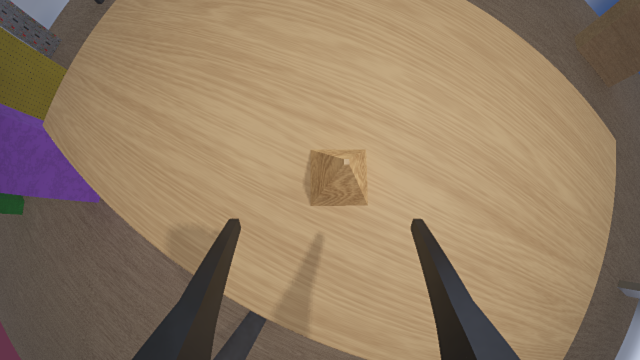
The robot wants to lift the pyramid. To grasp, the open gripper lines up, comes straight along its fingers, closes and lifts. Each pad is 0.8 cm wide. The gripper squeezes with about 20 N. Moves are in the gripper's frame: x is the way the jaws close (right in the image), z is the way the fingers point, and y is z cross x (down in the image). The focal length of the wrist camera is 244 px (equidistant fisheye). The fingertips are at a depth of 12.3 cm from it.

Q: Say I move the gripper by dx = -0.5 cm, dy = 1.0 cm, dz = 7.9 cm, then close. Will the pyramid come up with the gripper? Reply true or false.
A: true
